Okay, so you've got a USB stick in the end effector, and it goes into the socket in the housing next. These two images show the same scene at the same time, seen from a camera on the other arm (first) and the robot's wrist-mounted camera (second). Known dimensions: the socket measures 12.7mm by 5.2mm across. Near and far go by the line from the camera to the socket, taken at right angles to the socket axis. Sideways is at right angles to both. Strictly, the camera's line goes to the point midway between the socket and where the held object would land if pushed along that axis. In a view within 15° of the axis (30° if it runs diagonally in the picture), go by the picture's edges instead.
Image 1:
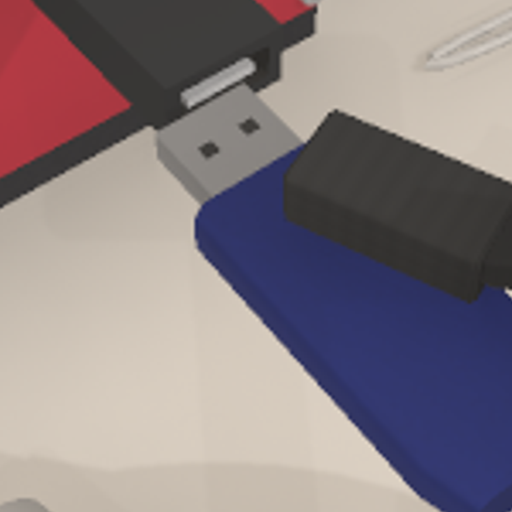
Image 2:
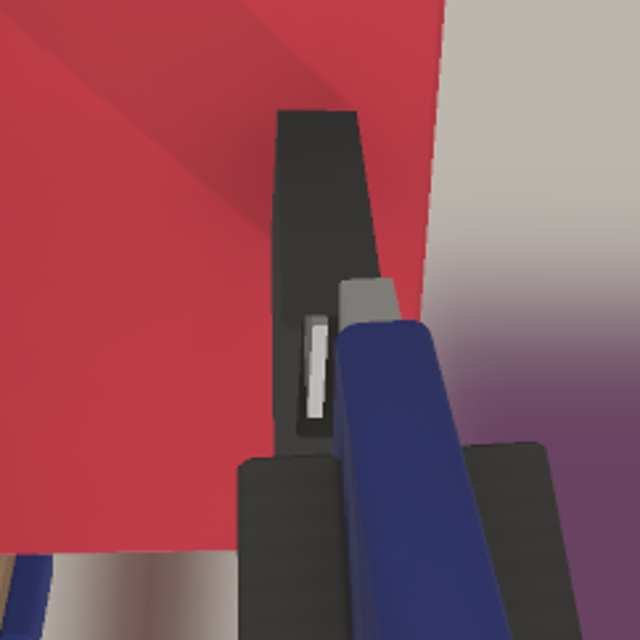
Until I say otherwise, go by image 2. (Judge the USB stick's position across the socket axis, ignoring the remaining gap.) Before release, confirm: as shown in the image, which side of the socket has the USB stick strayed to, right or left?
Right

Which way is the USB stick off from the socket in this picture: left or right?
right

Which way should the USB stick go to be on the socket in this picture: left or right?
left

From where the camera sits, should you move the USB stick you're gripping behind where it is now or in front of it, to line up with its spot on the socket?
Behind

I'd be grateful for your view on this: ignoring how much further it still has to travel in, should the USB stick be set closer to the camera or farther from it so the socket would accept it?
farther

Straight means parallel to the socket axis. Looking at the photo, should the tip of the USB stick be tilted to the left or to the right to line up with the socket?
To the right.

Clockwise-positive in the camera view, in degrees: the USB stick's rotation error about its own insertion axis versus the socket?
-2.5°
